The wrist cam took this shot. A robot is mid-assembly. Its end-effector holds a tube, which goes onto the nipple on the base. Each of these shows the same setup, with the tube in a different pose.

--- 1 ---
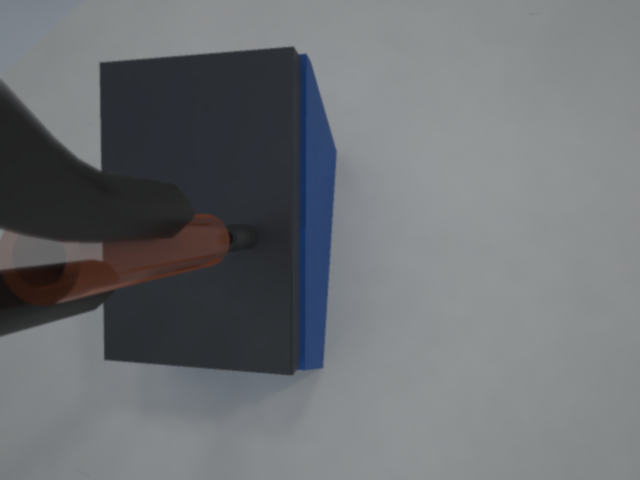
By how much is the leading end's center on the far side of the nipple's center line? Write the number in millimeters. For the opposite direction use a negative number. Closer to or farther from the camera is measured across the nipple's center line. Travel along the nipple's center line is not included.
0.0
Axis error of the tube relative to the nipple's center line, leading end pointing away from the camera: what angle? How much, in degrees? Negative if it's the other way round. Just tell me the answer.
0
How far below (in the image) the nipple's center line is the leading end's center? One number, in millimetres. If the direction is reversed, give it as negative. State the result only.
0.0
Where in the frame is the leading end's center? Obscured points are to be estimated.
(205,240)
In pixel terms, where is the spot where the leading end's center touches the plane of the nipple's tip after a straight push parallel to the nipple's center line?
(226,238)

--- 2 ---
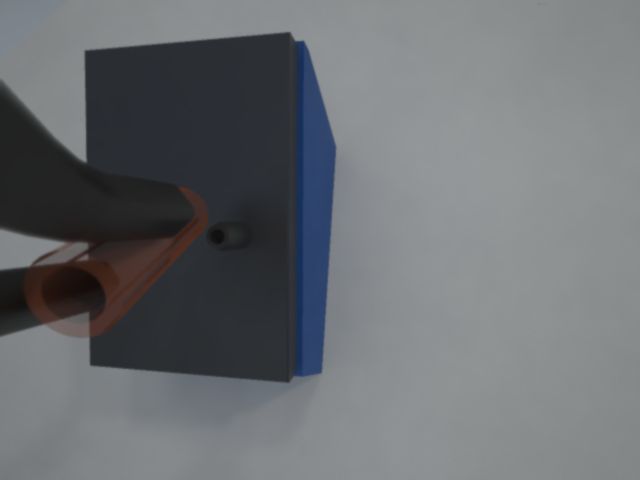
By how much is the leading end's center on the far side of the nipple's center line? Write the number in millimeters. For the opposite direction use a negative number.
5.9
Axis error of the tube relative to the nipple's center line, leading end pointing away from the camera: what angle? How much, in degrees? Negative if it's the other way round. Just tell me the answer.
12
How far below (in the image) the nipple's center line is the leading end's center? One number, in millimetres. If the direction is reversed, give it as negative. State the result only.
-5.6
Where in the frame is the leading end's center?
(181,213)
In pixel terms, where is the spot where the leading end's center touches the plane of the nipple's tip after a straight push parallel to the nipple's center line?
(194,213)

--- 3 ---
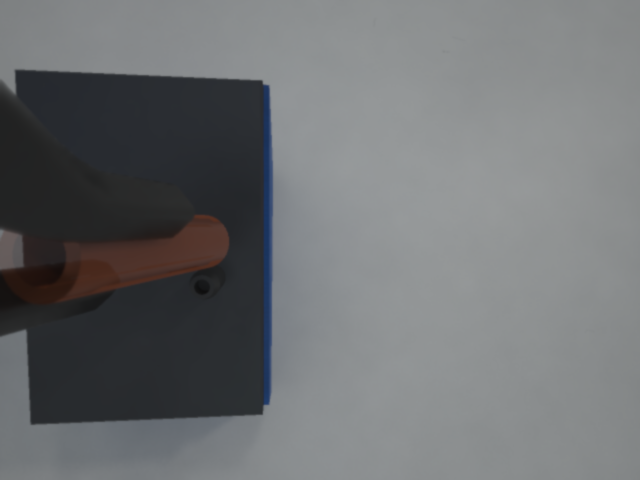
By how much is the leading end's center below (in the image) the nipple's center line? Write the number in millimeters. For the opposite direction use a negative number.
-11.4
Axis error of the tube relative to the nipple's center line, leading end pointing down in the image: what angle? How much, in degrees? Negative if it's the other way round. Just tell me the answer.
2
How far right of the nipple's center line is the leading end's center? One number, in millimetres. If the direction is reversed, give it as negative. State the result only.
1.6
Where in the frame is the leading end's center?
(205,241)
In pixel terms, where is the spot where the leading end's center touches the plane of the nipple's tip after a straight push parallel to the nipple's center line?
(208,240)

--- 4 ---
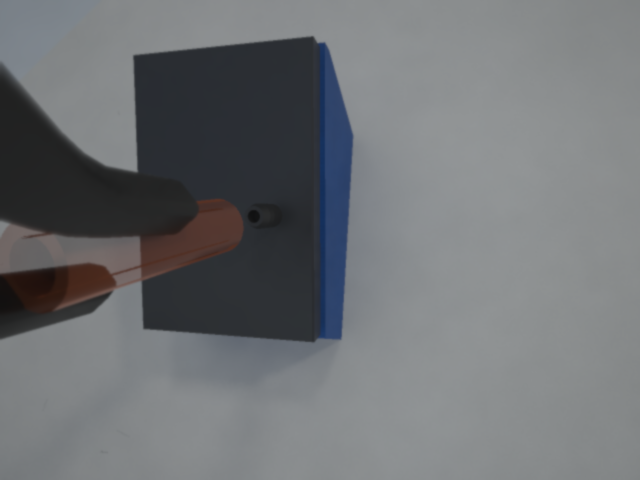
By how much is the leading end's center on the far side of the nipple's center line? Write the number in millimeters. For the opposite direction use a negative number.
-1.3
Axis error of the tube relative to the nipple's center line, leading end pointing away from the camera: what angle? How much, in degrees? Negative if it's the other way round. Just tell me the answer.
-5
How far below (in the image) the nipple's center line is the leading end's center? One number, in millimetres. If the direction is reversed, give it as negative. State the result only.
1.8
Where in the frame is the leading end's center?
(220,225)
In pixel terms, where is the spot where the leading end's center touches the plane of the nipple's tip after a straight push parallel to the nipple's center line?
(258,222)

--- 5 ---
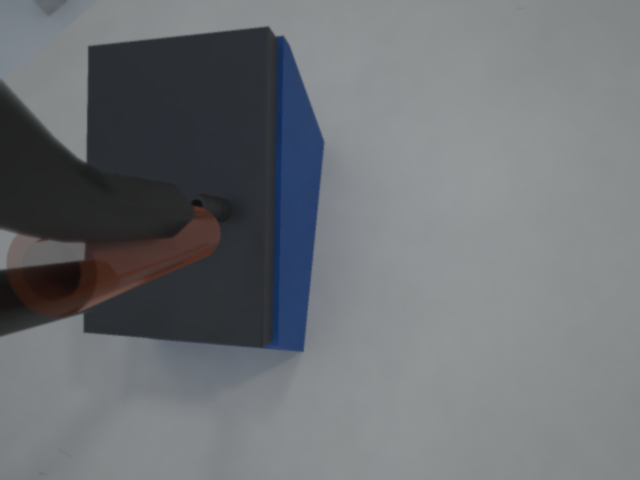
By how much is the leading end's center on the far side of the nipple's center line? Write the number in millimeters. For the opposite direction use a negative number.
-7.8
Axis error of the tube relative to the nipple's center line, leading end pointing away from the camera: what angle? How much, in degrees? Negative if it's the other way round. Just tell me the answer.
8
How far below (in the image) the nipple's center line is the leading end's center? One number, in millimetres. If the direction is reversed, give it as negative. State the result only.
6.5
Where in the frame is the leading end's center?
(195,232)
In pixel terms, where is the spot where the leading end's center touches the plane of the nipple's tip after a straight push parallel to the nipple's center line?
(220,233)

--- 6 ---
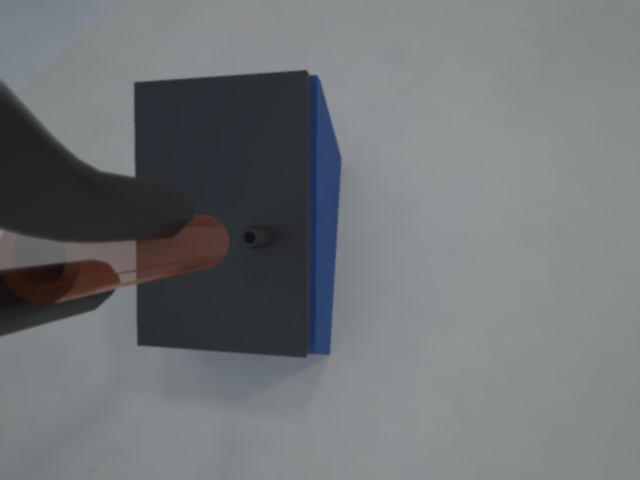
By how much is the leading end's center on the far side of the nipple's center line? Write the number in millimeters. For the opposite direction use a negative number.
0.0
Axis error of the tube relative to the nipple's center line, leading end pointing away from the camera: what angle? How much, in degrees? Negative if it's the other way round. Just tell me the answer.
0
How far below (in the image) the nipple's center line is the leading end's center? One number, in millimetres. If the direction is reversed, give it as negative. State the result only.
0.0
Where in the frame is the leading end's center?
(205,241)
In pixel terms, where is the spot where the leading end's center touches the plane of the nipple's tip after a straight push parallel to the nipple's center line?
(249,237)
